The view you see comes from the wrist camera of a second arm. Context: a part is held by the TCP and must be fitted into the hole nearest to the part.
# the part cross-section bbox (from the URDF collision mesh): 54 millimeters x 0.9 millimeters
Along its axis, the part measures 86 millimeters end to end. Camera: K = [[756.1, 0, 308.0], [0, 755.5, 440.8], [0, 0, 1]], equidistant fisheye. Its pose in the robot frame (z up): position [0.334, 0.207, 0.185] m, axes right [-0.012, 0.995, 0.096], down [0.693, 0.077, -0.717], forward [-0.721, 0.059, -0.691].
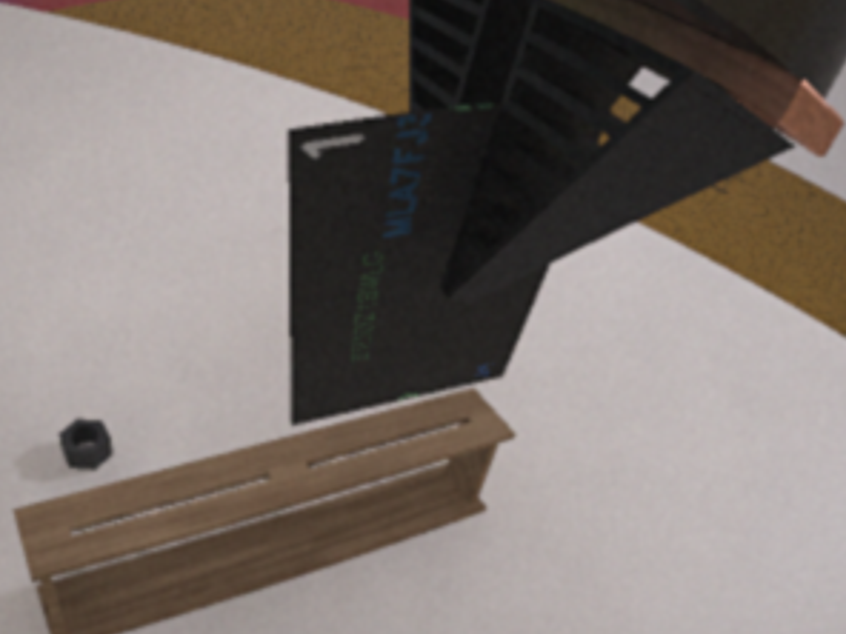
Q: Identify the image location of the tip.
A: [400, 399]

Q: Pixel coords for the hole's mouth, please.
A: [393, 440]

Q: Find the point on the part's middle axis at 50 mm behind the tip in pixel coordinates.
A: [432, 261]

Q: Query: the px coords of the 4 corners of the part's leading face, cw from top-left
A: [296, 422], [496, 375], [497, 378], [297, 425]

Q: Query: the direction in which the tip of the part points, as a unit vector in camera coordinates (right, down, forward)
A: [-0.01, 0.46, 0.89]

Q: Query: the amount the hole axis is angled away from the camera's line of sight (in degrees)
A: 48°

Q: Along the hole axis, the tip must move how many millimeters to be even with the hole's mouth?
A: 34.0 mm

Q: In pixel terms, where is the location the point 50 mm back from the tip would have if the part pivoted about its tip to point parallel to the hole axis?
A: [442, 212]

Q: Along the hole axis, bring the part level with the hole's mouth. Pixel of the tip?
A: [377, 494]

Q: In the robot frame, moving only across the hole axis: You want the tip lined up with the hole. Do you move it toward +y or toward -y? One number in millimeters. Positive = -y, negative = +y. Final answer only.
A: -5.8

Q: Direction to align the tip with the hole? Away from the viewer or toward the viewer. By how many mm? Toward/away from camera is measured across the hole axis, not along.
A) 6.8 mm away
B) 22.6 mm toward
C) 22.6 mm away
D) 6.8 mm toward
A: C

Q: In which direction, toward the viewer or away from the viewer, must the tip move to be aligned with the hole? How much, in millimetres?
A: Away, 22.6 mm

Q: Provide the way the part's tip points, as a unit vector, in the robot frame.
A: [-0.32, 0.07, -0.94]

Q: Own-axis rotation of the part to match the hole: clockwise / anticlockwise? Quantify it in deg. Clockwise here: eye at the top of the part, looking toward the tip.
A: Anticlockwise, 9°

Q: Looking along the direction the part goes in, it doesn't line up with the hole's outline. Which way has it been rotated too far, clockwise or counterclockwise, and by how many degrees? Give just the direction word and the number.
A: clockwise 9

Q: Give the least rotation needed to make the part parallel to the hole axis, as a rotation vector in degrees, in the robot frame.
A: [-4, -19, 0]

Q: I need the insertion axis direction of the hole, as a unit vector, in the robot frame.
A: [0.00, 0.00, -1.00]

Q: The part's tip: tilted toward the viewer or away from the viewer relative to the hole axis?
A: Away

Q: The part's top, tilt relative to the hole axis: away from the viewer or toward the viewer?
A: Toward

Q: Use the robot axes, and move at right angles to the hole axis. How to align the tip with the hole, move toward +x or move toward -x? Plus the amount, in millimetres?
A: -x, 21.8 mm
